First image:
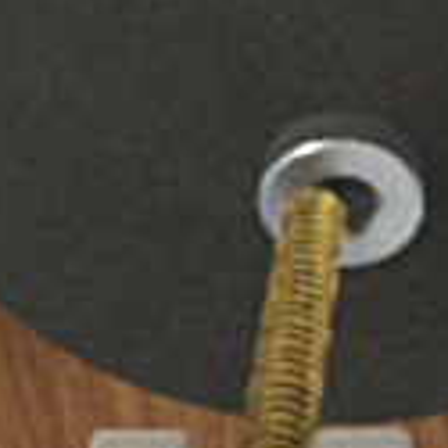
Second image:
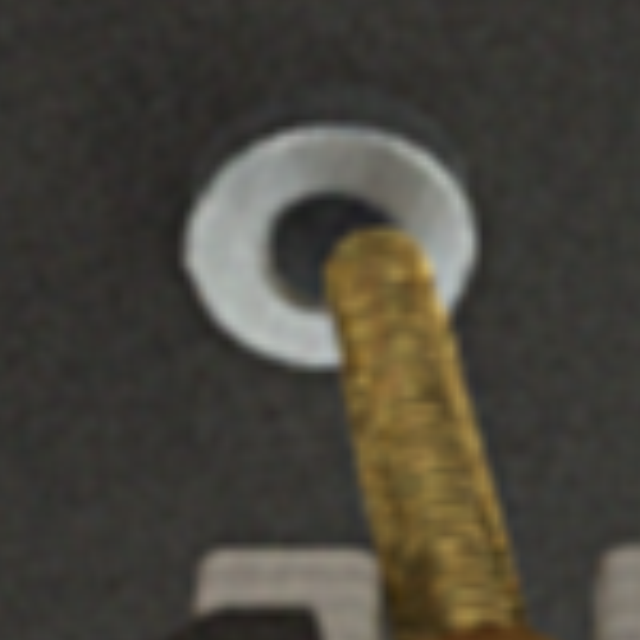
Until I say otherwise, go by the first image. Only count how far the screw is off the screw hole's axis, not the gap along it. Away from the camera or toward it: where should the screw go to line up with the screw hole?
Away from it
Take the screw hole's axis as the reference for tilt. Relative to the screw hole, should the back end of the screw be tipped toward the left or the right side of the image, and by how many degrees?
Toward the right side, 4.7 degrees
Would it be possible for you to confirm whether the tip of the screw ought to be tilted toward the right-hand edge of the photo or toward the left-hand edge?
It ought to be tilted toward the left-hand edge.
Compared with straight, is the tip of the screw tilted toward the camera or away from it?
The tip is tilted 5.0° toward the camera.
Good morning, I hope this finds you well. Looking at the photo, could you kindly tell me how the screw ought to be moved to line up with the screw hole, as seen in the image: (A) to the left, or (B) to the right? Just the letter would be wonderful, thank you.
B
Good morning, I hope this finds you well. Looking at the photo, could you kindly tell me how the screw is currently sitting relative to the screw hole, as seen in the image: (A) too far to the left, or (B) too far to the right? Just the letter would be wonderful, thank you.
A
